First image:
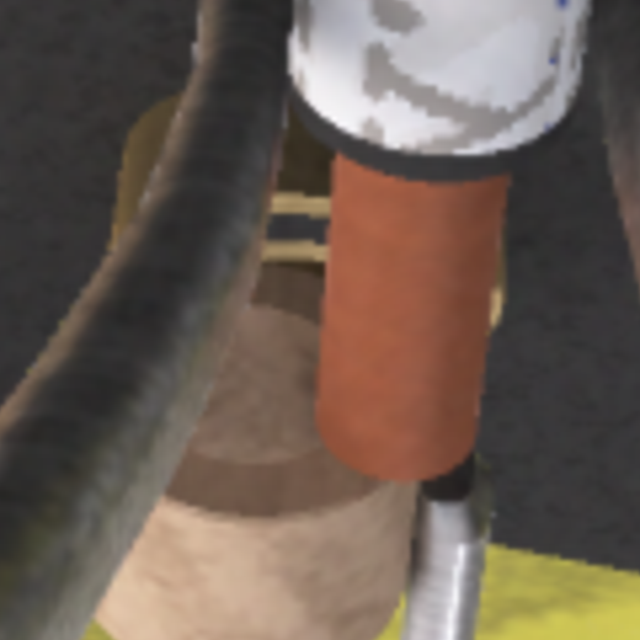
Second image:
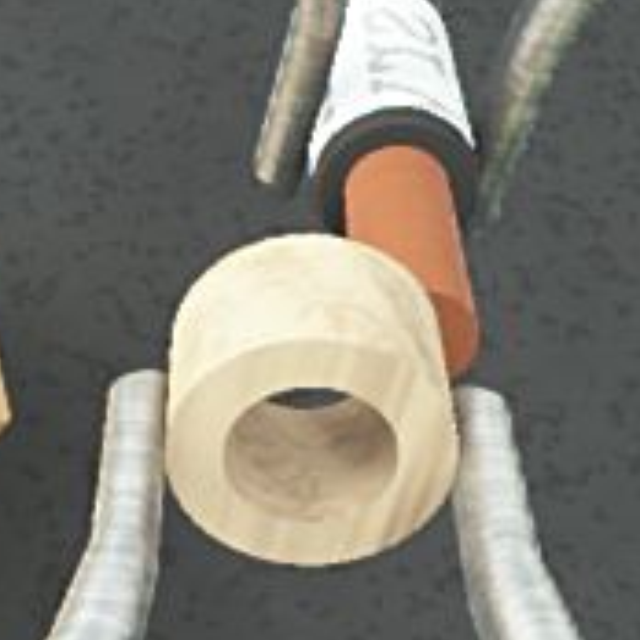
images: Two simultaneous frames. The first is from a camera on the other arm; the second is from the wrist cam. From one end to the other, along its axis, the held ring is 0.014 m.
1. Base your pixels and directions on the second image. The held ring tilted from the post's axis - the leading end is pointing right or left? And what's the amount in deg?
0.0°
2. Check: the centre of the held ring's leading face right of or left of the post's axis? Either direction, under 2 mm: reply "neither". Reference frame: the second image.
left
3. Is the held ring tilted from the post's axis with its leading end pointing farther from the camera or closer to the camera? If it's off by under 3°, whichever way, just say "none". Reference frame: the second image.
none
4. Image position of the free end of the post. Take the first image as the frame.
x=395, y=419
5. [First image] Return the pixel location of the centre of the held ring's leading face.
x=248, y=381
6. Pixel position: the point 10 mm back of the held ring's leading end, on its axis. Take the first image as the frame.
x=241, y=504
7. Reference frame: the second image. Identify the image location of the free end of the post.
x=418, y=340
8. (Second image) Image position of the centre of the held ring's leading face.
x=305, y=345
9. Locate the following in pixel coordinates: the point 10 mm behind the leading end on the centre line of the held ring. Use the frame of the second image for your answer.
x=308, y=426
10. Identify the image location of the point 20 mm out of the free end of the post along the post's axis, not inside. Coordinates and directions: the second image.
x=444, y=514
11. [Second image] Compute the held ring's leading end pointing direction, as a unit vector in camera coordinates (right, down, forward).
[0.07, -0.57, 0.82]
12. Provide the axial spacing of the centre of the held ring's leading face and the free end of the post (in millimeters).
0.2 mm
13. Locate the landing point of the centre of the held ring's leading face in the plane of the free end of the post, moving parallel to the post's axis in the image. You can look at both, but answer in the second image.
x=304, y=344
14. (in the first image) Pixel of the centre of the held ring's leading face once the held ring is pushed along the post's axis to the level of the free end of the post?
x=249, y=379
